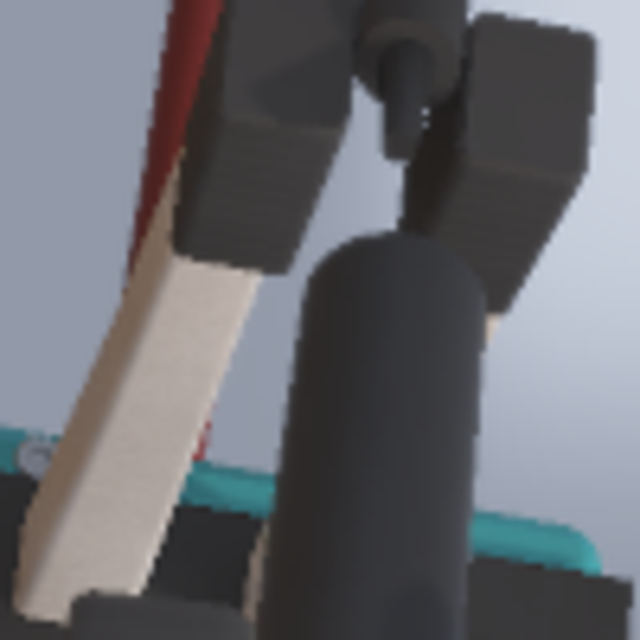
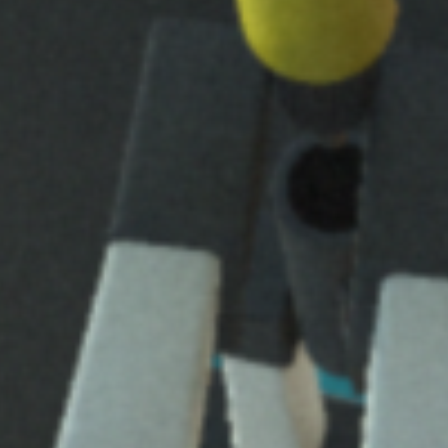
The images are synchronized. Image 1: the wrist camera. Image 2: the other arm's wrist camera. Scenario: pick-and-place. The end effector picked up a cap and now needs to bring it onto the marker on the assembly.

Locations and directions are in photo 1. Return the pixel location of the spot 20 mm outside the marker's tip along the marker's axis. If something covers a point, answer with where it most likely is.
(378, 317)
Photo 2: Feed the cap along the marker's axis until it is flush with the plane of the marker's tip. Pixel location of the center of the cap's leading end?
(326, 108)
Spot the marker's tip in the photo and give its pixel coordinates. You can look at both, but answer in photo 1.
(398, 147)
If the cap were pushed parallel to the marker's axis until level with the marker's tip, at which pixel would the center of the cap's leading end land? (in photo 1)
(415, 122)
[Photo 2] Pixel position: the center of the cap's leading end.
(335, 186)
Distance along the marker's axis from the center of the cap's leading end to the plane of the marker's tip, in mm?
21.8 mm
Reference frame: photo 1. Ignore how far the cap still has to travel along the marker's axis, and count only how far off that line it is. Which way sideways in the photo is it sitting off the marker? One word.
right
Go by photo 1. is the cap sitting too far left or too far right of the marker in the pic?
too far right
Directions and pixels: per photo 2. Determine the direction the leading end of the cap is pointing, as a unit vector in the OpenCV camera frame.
[-0.01, -0.24, -0.97]
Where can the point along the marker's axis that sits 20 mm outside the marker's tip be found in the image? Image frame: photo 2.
(339, 204)
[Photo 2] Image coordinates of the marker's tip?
(331, 134)
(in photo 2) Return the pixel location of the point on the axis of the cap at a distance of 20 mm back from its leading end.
(341, 245)
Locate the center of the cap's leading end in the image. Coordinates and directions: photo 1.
(394, 308)
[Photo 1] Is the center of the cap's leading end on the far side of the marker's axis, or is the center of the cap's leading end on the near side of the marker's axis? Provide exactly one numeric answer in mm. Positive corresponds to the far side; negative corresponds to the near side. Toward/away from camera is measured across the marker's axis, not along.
-2.1
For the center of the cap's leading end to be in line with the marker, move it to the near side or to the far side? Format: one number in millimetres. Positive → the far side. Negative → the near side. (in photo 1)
2.1
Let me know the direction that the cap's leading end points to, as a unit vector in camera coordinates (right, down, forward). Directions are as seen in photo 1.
[0.07, -0.72, 0.69]
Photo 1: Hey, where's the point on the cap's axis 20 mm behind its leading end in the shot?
(372, 505)
